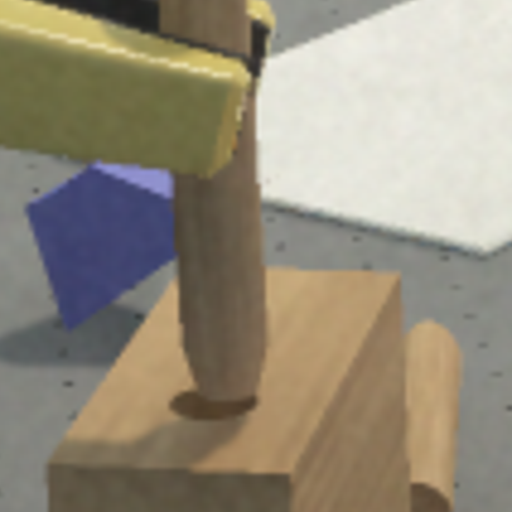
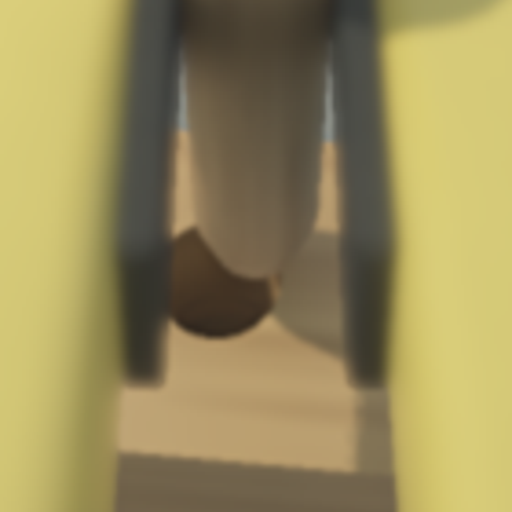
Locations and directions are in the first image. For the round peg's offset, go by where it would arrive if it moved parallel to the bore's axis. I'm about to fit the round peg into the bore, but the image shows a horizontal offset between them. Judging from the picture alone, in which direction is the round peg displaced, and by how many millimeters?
Right, 1 mm.
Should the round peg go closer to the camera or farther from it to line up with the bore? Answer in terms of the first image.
Farther
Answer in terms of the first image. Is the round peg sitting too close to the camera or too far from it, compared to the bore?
Too close
